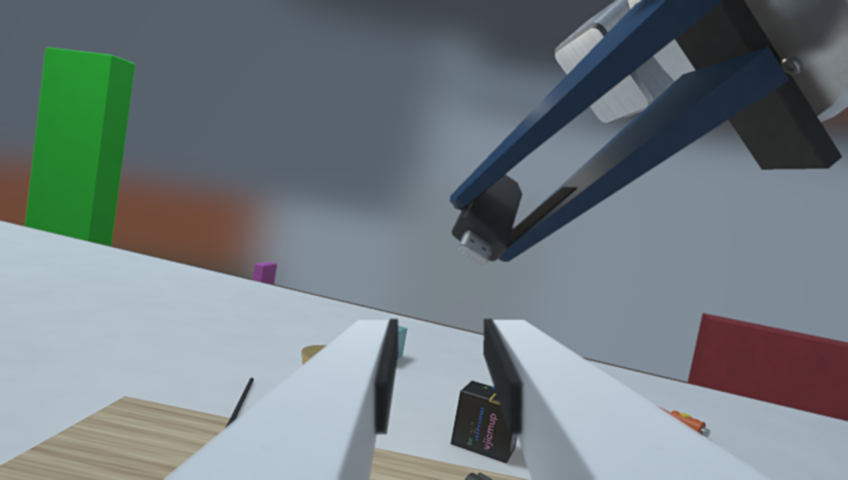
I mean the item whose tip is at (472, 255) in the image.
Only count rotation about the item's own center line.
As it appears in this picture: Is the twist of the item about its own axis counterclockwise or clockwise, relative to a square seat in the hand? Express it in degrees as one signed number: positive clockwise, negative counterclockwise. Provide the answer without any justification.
-17
